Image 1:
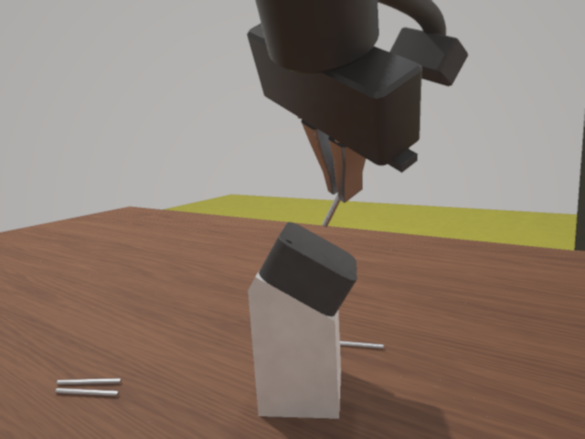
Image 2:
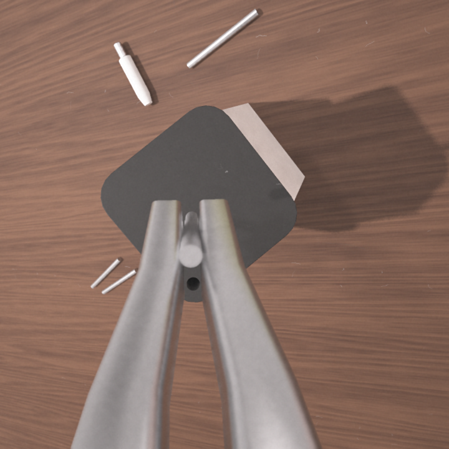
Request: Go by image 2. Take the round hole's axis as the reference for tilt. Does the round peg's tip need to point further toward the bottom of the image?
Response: Yes

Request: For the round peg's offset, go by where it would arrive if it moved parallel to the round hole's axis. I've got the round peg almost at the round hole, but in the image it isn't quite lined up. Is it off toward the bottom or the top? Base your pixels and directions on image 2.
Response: top

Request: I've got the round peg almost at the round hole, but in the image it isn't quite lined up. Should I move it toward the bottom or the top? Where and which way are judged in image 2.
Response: bottom

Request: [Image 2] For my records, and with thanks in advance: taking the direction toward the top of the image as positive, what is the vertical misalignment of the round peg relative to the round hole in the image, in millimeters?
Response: +27 mm
